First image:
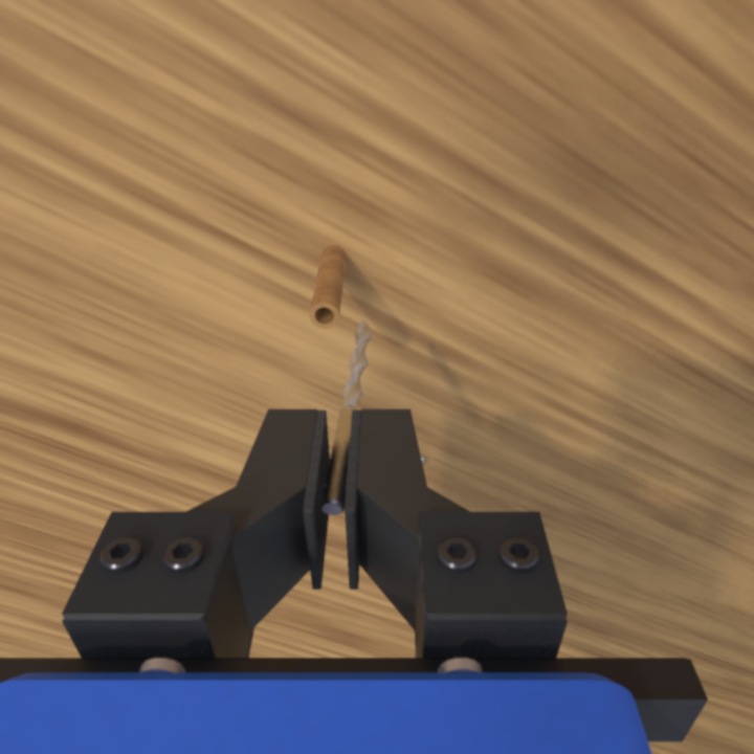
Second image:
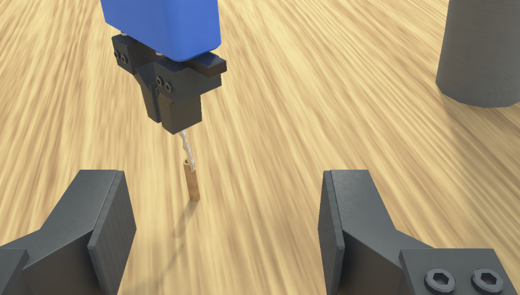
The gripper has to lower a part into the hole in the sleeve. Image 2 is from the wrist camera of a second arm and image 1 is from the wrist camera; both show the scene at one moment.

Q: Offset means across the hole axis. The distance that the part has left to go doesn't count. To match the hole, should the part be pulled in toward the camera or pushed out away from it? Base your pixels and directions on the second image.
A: Pushed out
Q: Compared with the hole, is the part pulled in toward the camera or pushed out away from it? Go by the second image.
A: Pulled in
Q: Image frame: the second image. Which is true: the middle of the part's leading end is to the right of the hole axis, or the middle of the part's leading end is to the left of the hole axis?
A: right
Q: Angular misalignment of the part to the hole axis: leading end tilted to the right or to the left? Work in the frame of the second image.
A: right
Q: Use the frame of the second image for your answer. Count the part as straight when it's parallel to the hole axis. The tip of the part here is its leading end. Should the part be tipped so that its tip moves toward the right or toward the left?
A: Its tip should move toward the left.
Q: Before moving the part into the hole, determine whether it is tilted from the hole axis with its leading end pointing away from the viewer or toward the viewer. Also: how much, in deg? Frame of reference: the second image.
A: toward, 2°
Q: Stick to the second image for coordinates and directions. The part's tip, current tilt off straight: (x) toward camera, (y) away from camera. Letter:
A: x
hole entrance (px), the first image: [324, 315]
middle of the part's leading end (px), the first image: [365, 327]
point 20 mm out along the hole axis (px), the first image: [316, 364]
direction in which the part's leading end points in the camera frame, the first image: [0.08, -0.65, 0.76]
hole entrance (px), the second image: [188, 161]
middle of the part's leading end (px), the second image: [193, 169]
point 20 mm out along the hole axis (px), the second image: [183, 135]
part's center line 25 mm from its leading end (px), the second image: [183, 136]
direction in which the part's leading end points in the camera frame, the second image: [0.15, 0.80, 0.58]
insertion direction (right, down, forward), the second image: [0.05, 0.80, 0.60]
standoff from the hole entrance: 0.0003 m
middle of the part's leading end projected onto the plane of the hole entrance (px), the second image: [193, 170]
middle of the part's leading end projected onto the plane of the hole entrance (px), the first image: [365, 326]
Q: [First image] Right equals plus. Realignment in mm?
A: -9.9 mm
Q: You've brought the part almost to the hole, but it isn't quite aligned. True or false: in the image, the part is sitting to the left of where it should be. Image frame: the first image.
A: False
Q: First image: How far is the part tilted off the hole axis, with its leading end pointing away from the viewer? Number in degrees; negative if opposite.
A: -4
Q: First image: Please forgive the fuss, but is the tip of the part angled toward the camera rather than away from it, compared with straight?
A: Yes
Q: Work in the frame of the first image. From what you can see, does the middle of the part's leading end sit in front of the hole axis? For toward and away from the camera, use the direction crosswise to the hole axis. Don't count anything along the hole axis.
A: no
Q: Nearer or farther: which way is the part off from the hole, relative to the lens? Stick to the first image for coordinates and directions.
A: Farther
